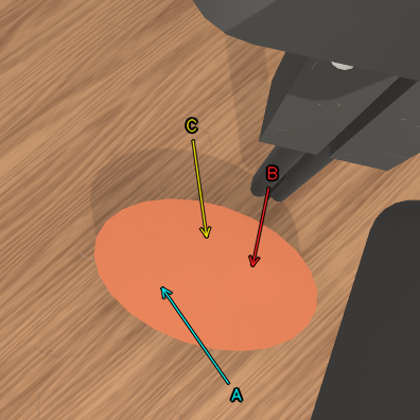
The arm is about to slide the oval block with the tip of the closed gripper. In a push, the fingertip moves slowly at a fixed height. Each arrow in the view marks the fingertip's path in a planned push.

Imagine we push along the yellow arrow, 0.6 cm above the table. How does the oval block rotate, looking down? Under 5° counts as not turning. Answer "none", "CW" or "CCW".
none
